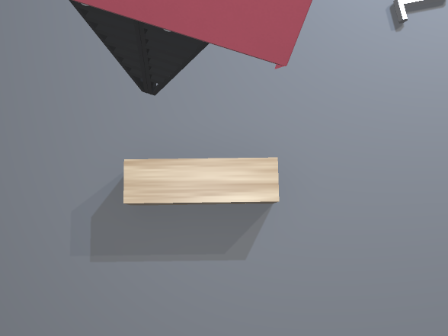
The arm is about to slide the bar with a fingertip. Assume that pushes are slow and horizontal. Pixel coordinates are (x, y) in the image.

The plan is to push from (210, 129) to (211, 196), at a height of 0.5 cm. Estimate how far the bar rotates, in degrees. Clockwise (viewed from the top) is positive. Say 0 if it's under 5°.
27
